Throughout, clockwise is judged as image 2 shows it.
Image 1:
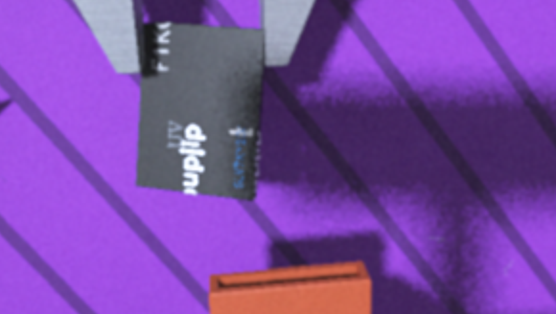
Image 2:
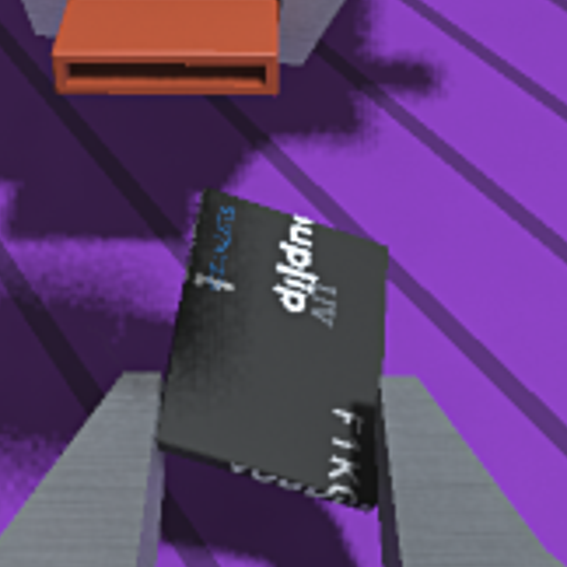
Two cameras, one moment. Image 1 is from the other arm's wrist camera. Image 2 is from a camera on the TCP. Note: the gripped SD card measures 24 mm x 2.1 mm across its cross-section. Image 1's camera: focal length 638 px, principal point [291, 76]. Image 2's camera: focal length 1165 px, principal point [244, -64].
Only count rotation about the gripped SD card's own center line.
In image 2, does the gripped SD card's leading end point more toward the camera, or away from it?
Away
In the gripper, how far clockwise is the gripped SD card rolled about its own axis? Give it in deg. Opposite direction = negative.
20.1
